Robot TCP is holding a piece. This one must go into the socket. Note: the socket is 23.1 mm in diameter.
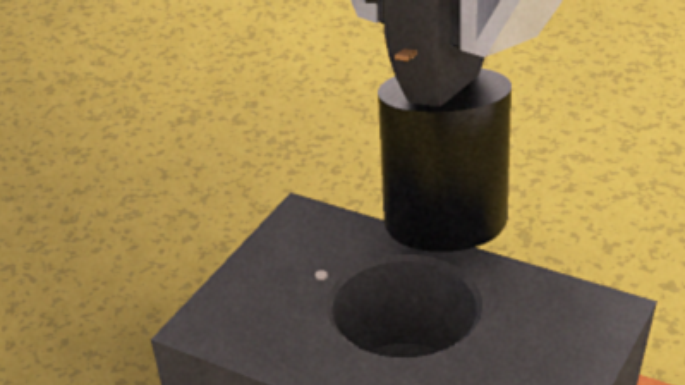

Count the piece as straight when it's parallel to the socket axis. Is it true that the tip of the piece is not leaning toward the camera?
No
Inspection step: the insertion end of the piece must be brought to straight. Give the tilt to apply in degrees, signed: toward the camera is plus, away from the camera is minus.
-11°
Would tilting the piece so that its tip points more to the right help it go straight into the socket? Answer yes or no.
no
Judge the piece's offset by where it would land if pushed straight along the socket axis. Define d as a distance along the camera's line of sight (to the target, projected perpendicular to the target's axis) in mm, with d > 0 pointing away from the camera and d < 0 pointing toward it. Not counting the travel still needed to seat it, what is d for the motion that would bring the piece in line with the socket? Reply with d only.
-14.7
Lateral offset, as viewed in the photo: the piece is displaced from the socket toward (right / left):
Right
